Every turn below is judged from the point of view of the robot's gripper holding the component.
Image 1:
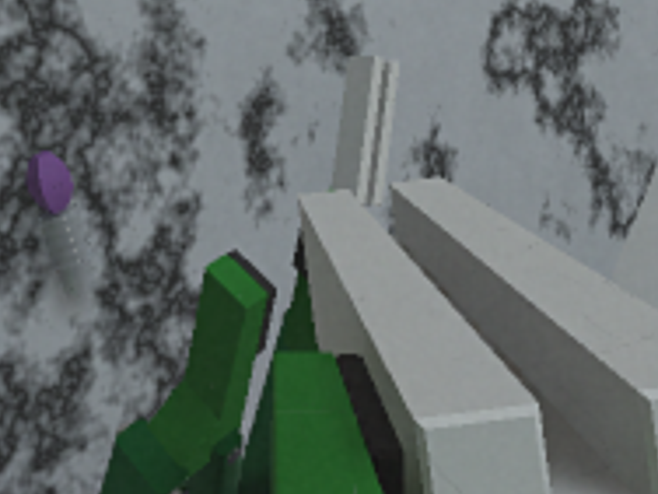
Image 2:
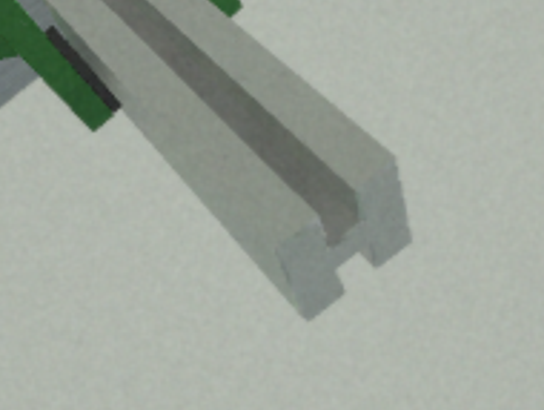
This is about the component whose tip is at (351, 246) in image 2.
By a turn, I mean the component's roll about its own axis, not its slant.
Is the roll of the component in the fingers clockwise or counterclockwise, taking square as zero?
counterclockwise
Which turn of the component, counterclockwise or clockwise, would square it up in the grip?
clockwise
